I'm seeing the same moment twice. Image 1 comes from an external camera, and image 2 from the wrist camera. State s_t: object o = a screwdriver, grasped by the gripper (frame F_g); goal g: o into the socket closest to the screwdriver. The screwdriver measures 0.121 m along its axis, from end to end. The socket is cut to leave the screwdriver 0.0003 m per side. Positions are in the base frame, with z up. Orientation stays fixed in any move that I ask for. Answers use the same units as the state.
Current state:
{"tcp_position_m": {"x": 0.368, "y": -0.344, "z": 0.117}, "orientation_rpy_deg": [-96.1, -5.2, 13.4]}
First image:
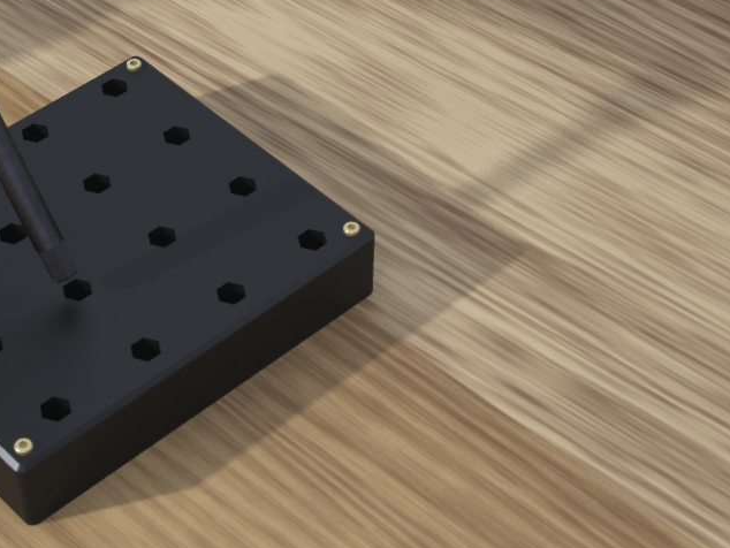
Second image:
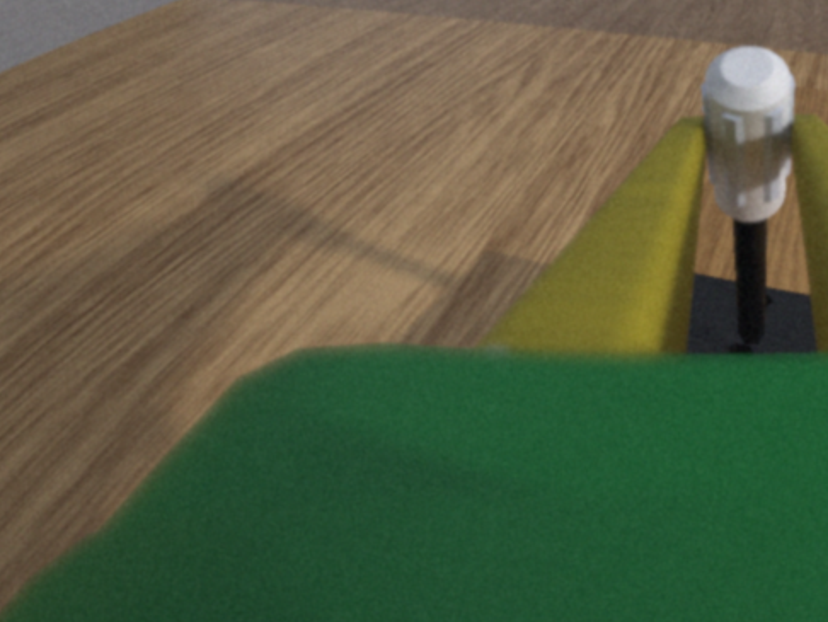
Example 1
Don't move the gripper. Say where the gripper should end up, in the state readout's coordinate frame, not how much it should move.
{"x": 0.368, "y": -0.344, "z": 0.117}

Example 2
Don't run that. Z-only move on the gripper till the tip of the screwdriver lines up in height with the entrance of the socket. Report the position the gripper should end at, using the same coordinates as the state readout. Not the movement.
{"x": 0.368, "y": -0.344, "z": 0.109}
